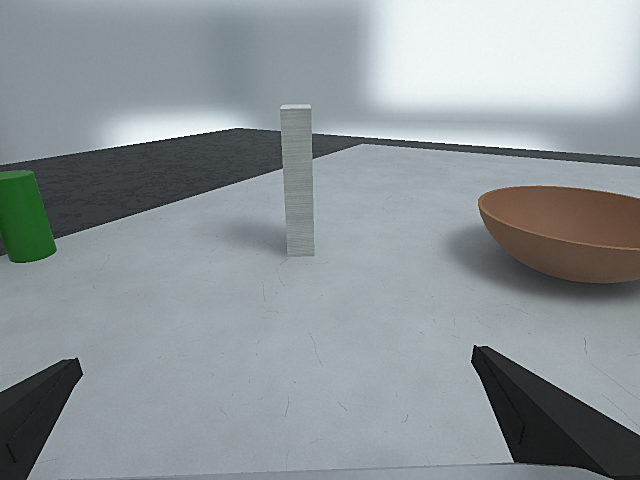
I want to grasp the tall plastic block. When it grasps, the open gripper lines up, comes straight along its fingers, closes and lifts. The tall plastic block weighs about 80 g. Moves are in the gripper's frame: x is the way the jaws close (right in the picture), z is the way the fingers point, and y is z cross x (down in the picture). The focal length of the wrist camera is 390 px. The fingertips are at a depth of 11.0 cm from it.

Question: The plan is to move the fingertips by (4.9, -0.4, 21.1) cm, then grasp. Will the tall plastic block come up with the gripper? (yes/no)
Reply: no
